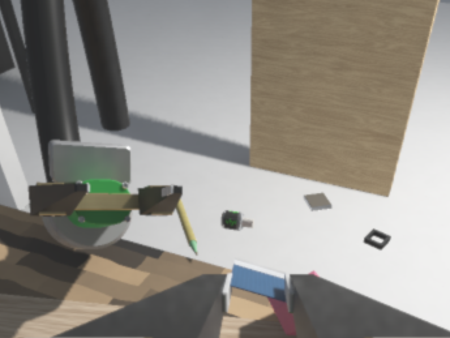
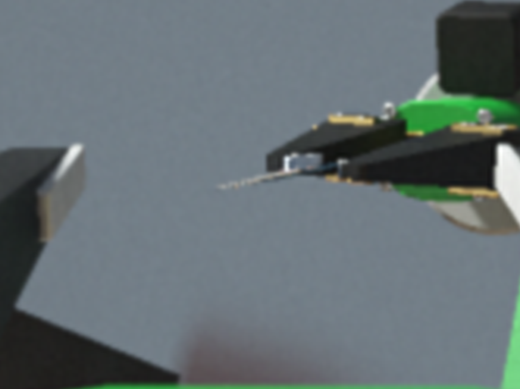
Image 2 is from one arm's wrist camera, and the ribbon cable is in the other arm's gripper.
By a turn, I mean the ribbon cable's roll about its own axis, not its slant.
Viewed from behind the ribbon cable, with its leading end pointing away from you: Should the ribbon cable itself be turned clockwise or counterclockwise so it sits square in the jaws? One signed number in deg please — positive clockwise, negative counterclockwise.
-16.7
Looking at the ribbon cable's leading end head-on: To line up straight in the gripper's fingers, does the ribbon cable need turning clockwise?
Yes
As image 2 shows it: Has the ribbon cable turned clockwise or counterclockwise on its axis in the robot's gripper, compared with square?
Counterclockwise
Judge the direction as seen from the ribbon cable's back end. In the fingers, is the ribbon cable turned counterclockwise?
No
